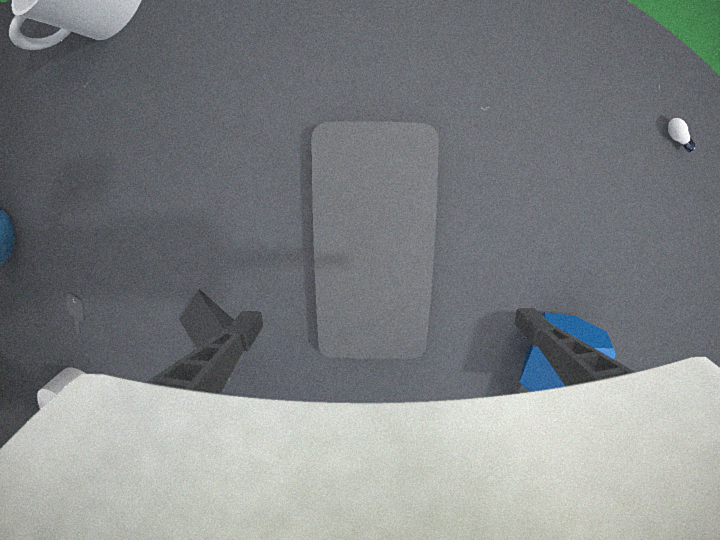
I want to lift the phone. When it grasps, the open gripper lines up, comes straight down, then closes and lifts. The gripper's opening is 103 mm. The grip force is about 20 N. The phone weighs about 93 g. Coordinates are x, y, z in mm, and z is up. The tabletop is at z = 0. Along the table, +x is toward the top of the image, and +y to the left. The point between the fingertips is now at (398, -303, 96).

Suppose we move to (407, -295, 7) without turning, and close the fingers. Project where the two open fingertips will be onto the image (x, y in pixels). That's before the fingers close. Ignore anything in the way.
(290, 246) and (449, 244)

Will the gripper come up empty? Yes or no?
No
